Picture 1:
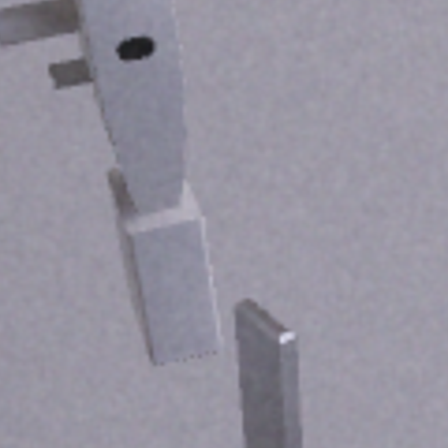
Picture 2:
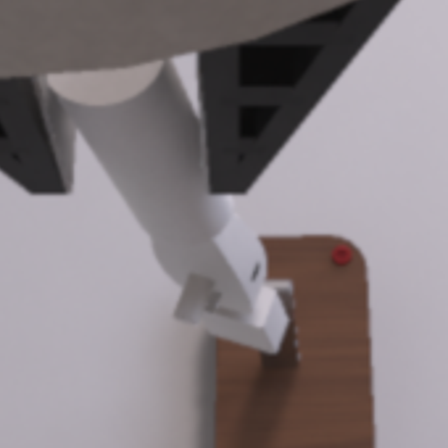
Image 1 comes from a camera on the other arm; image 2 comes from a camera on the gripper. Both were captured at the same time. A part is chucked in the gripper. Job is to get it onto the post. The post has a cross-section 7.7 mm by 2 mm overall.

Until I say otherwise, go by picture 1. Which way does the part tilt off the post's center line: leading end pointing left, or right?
Right
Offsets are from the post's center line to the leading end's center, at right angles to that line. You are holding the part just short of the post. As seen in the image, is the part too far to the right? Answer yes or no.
No
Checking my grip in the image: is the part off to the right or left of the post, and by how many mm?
Left, 8 mm
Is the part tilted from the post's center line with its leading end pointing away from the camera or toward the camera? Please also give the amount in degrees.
Toward, 5°
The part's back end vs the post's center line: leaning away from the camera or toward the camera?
Away
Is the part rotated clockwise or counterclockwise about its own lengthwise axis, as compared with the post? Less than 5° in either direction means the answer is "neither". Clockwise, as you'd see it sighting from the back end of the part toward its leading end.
Clockwise
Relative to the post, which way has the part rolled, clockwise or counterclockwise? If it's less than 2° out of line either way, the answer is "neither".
Clockwise
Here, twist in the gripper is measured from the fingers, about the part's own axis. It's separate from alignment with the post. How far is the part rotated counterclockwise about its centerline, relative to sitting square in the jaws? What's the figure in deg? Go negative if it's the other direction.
-21
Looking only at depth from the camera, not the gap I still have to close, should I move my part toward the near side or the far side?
Toward the far side.
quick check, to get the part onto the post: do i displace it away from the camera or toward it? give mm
away from the camera, 1 mm
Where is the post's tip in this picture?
[264, 316]
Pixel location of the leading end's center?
[175, 324]
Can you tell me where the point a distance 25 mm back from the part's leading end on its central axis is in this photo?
[133, 87]
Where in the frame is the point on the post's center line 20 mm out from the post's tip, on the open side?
[253, 139]
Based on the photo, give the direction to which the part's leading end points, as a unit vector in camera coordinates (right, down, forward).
[0.09, 0.86, 0.49]
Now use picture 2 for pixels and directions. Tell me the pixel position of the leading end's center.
[248, 326]
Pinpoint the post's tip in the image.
[269, 285]
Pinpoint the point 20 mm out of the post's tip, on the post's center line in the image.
[262, 240]
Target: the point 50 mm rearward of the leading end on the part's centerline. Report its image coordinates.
[184, 208]
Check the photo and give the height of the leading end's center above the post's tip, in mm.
1 mm
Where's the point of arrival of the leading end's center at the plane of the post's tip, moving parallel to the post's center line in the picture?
[249, 328]
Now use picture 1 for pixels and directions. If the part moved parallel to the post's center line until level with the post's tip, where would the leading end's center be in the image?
[176, 331]
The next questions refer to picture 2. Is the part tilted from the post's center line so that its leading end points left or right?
Right
